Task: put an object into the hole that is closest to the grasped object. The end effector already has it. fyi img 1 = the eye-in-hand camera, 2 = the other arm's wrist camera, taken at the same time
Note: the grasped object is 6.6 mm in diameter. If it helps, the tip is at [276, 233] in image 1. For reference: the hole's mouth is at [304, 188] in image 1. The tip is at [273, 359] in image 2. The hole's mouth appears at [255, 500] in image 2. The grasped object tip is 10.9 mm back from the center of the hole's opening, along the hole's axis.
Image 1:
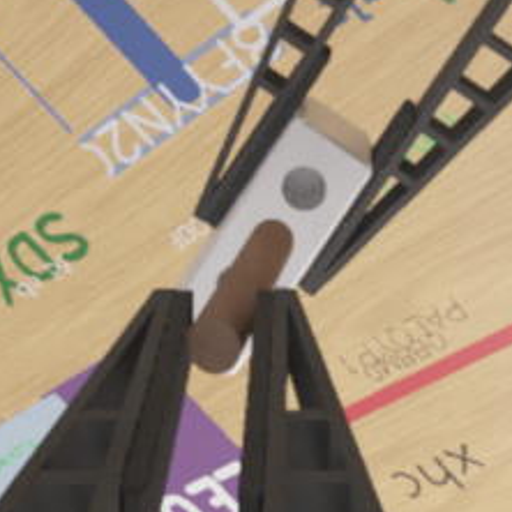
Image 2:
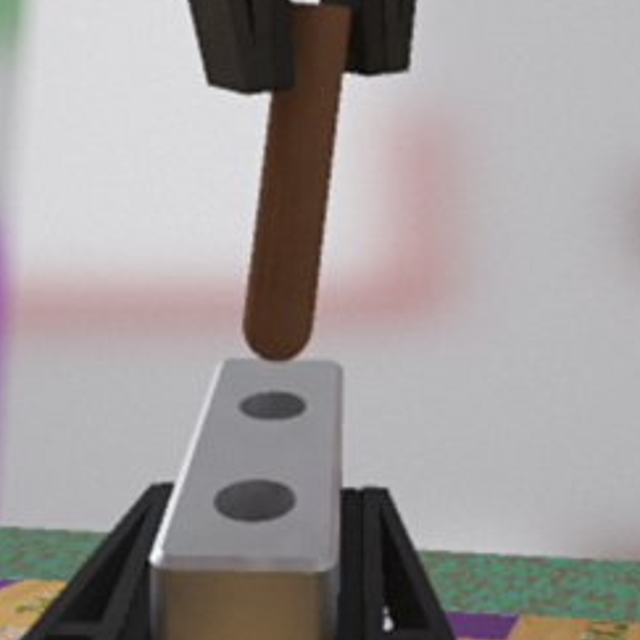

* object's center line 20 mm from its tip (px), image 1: [242, 294]
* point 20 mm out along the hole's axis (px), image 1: [294, 238]
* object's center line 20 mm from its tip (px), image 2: [299, 143]
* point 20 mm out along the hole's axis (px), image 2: [257, 276]
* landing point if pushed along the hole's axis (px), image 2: [272, 475]
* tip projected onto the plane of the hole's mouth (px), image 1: [283, 206]
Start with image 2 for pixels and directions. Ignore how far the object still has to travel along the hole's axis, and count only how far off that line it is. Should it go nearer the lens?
Yes
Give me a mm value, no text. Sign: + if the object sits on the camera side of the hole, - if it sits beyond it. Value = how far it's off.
-4.3
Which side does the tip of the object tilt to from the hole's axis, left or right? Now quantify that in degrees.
left, 6 degrees
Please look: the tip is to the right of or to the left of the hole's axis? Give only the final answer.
right
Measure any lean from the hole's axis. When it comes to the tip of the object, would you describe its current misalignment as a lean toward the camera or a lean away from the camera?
Toward
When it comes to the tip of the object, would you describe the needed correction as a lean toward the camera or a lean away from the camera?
Away
